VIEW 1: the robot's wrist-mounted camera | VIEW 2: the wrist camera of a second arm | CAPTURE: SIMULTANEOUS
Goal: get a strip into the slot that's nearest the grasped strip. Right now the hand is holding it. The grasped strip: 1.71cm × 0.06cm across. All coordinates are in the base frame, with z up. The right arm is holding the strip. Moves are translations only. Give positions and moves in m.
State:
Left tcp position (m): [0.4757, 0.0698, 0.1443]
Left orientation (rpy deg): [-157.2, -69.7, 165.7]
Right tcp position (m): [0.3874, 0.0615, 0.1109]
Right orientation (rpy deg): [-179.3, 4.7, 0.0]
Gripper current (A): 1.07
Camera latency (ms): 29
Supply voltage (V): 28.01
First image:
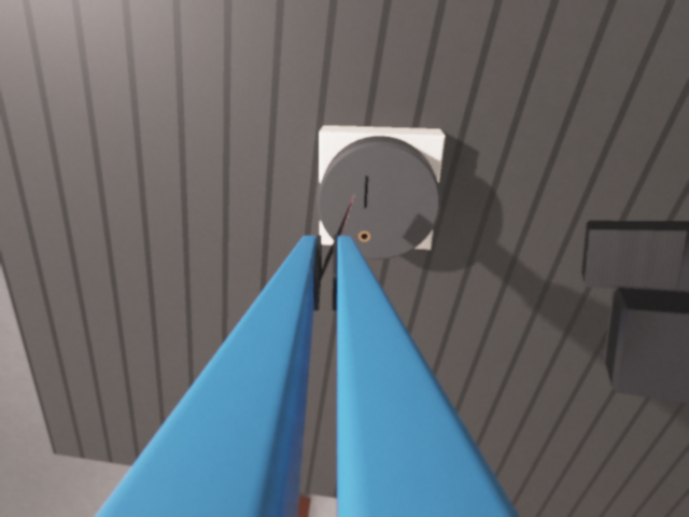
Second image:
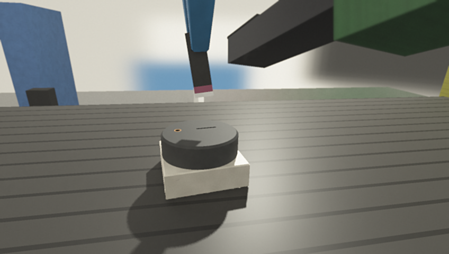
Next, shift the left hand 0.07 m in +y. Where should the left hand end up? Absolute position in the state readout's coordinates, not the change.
[0.4757, 0.1398, 0.1443]
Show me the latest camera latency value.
29 ms
